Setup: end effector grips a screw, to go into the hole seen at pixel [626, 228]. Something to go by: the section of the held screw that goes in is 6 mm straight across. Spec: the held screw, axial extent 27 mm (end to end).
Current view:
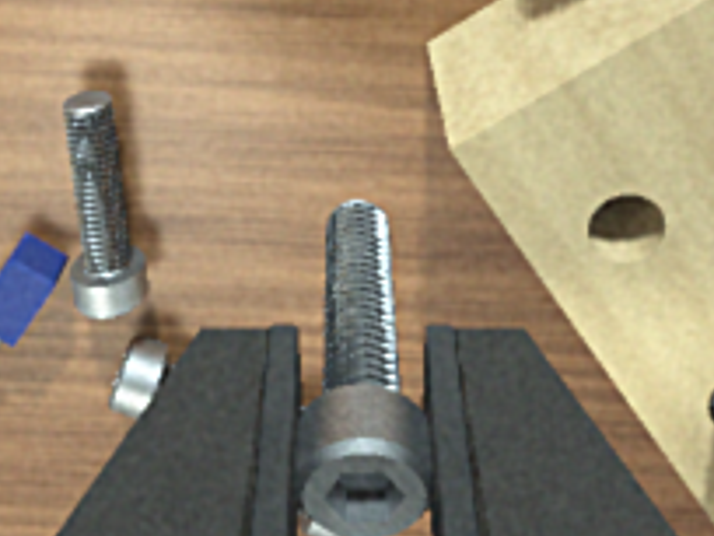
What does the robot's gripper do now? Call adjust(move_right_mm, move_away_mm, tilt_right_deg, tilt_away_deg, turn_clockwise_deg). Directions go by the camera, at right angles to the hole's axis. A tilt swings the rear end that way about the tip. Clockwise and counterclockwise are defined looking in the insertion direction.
adjust(24.3, 8.0, 1, -7, 0)

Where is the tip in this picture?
(357, 224)

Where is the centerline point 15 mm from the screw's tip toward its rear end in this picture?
(360, 350)

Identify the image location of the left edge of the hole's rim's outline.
(588, 237)

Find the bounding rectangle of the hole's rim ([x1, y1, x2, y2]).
[588, 194, 665, 262]

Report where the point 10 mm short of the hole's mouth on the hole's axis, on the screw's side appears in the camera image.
(661, 295)

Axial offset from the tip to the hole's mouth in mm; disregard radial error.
1.8 mm

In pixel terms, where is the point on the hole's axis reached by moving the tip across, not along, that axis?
(632, 239)

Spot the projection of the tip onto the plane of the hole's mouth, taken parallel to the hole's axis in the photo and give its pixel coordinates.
(357, 213)
